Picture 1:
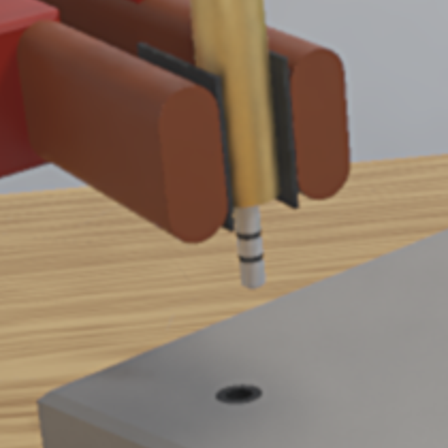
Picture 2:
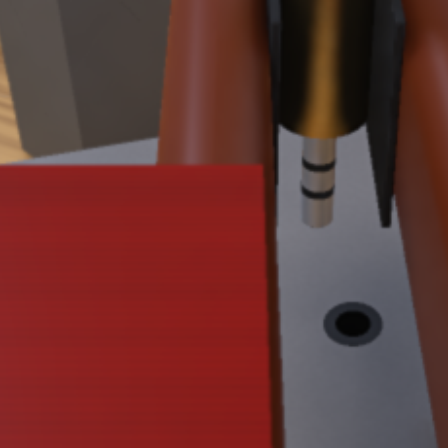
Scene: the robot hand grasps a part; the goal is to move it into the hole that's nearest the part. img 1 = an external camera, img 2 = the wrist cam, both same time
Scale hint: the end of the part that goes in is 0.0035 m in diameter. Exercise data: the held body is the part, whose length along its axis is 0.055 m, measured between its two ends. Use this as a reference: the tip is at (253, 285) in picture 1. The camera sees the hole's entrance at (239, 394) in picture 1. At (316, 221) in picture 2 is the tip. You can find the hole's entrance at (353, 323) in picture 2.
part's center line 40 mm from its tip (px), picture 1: (227, 11)
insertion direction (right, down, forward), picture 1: [0.07, 0.95, 0.30]
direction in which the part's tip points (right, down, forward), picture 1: [0.08, 0.91, 0.40]
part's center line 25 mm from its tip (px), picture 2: (324, 18)
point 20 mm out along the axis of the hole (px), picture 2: (350, 191)
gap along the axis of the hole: 15.7 mm
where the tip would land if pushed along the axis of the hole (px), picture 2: (320, 323)
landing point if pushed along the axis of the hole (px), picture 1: (261, 388)
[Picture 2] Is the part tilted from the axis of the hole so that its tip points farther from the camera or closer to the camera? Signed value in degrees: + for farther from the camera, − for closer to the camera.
-4.9
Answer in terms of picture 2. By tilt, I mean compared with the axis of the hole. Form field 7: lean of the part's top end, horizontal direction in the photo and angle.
Right, 3.6°
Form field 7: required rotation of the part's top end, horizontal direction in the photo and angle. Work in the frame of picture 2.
Left, 3.6°
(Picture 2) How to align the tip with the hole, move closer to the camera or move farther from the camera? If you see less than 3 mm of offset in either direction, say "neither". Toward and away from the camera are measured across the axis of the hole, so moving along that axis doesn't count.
neither
